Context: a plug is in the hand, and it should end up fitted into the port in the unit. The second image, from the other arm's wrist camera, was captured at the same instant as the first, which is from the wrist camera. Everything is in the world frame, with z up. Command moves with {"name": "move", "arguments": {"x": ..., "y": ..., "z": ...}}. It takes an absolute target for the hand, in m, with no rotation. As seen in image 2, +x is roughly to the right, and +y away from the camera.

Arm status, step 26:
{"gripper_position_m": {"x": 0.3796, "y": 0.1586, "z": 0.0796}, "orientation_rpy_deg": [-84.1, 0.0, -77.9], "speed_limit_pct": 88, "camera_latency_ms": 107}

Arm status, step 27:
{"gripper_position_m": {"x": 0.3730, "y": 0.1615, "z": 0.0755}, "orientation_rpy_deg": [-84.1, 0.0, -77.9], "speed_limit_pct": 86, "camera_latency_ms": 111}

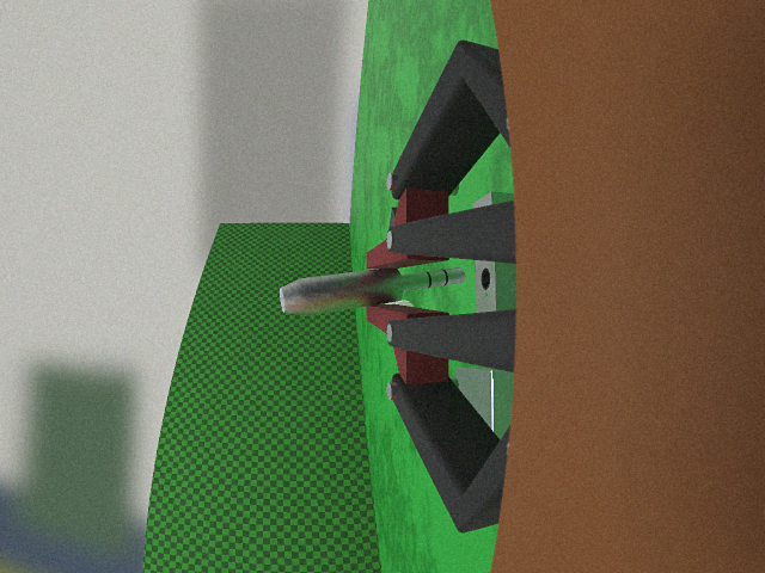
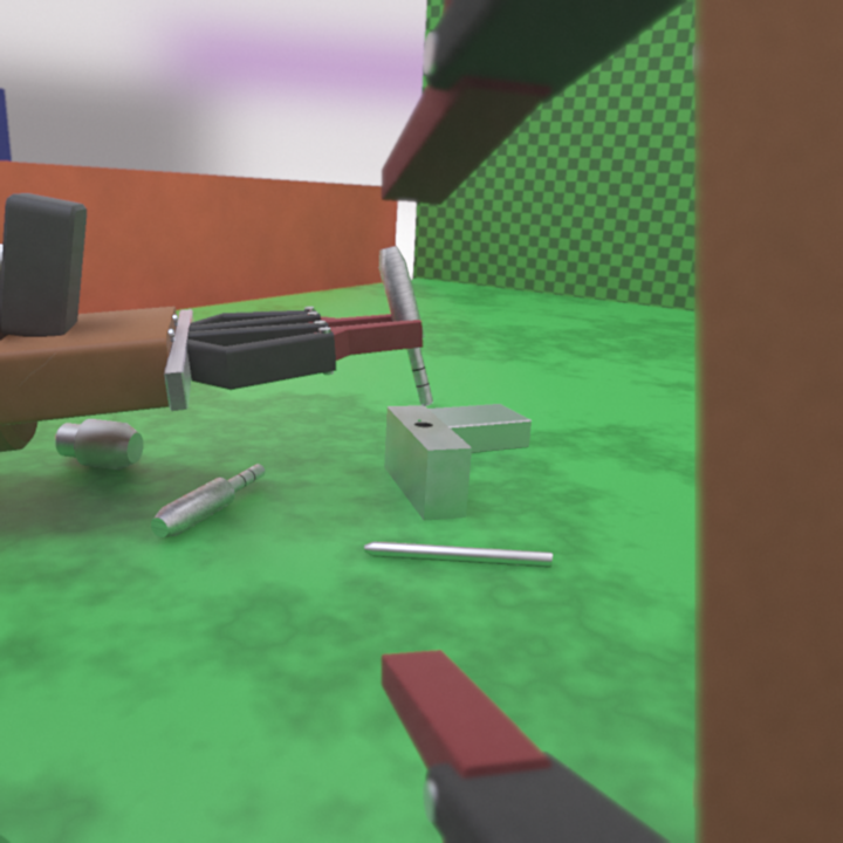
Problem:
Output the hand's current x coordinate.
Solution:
0.3730
